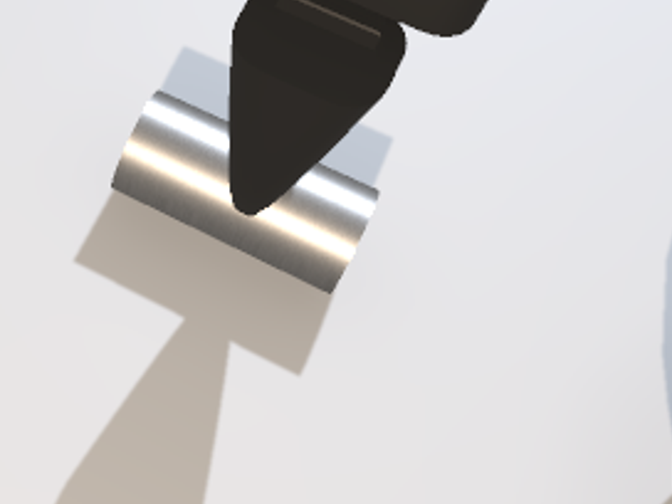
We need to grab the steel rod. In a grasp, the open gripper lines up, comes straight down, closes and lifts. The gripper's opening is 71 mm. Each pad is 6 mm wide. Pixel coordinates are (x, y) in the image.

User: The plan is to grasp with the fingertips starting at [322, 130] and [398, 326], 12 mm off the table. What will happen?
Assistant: It slips out as the fingers close.
